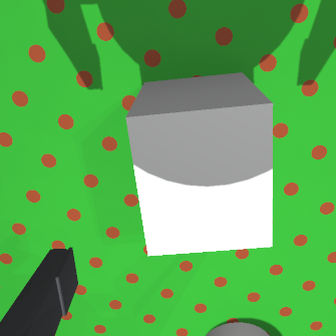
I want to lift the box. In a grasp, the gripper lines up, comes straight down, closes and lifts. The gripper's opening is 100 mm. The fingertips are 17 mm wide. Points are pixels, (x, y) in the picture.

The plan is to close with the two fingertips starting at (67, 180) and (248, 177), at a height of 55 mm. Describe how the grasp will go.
A finger hits the box on the way in.
